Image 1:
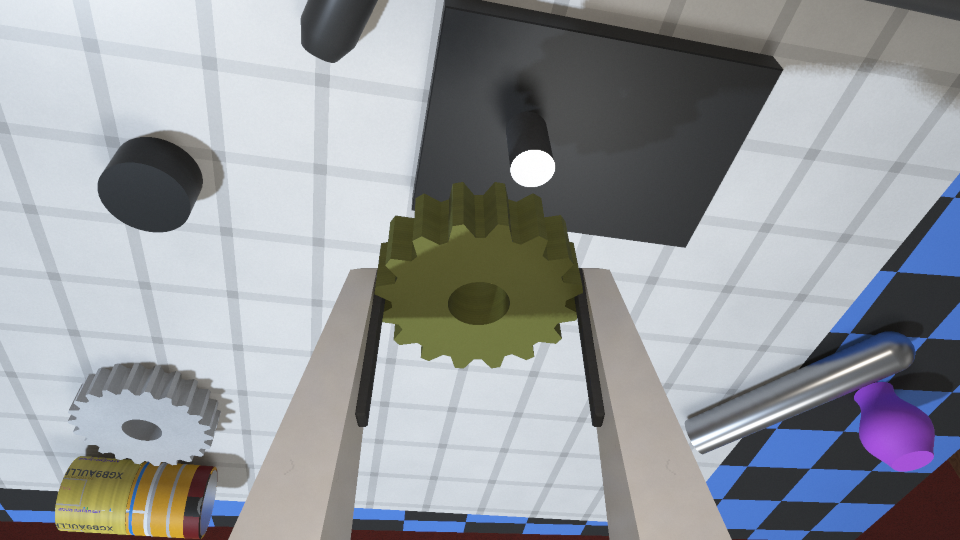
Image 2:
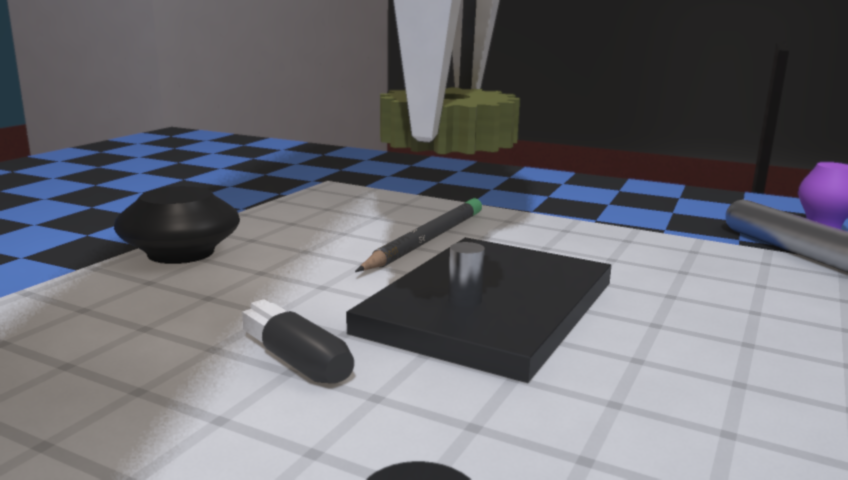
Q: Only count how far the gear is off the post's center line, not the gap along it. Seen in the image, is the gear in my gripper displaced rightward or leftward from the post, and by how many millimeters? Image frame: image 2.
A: Leftward, 7.5 mm
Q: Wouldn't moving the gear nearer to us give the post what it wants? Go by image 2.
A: No
